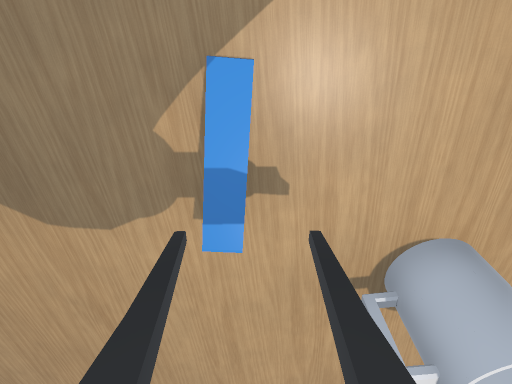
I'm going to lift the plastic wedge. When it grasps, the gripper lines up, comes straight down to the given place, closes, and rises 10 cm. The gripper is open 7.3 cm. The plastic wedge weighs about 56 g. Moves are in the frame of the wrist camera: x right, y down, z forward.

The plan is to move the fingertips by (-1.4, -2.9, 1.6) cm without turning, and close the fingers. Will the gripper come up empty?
No.
